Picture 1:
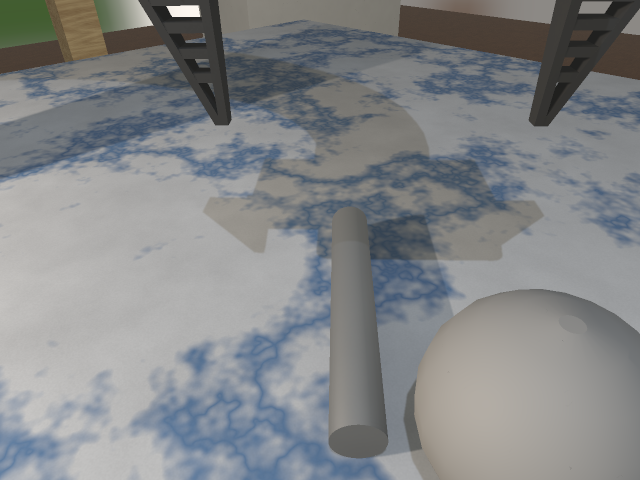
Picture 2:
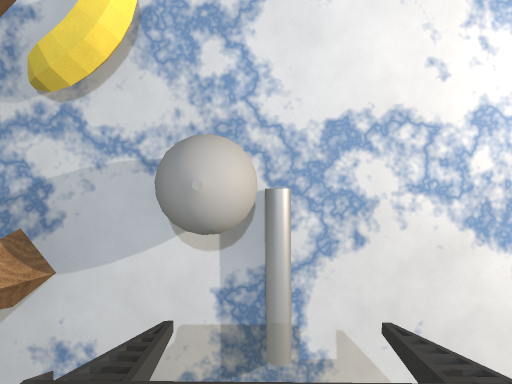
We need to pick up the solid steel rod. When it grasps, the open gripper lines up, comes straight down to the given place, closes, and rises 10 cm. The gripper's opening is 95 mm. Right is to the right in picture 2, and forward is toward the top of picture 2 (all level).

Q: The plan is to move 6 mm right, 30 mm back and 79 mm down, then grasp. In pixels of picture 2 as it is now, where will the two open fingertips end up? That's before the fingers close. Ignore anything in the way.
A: [212, 313] and [342, 314]

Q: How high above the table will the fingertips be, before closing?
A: 7 mm

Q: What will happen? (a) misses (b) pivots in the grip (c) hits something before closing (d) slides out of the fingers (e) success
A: e

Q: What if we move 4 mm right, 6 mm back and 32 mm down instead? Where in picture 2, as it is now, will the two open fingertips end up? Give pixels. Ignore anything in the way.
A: [196, 309] and [364, 311]

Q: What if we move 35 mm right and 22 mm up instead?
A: [249, 354] and [499, 356]

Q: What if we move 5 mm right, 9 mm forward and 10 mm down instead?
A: [188, 297] and [382, 299]

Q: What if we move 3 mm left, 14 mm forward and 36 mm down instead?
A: [186, 272] and [351, 274]

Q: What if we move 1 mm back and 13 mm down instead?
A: [181, 314] and [370, 316]
